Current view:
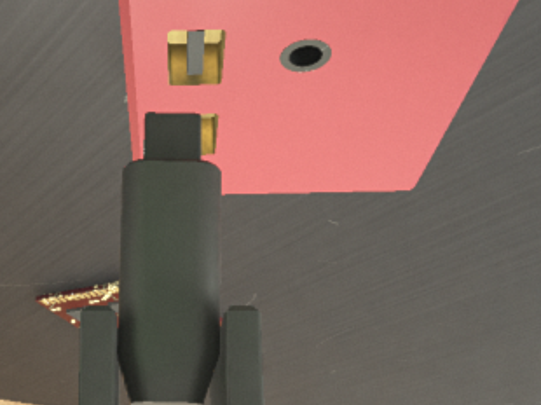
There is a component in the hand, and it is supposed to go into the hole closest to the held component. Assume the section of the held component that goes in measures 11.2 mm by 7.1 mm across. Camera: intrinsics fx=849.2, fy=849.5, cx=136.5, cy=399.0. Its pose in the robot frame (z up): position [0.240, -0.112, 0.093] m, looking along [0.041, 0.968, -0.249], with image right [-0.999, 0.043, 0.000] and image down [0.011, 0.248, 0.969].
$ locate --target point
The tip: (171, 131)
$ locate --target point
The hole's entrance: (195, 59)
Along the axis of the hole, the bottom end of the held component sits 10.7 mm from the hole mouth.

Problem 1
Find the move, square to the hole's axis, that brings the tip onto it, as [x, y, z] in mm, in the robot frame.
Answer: [-3.3, -0.2, 0.0]
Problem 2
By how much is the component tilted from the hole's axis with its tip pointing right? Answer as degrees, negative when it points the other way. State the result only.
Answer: 1.8
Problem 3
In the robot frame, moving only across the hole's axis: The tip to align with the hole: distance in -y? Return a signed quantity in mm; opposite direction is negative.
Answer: 0.2
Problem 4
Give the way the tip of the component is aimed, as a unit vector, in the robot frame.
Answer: [-0.03, -0.12, -0.99]
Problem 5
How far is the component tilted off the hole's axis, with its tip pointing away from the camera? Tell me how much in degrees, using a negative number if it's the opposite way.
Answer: -6.9
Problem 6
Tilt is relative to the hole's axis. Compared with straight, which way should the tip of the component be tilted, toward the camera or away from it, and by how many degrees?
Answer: Away from the camera, 6.9°
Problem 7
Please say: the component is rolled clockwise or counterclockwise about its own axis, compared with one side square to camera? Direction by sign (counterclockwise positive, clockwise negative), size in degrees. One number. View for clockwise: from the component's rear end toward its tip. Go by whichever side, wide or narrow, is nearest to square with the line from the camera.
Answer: -1.7
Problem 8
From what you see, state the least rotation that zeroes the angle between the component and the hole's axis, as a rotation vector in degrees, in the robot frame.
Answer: [7, -2, 0]
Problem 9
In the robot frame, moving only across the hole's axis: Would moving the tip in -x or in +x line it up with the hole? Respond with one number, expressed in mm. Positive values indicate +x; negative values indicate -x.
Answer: -3.3
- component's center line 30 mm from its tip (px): (167, 357)
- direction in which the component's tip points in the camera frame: [0.02, -0.99, 0.13]
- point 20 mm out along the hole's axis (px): (198, 195)
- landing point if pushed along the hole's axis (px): (170, 60)
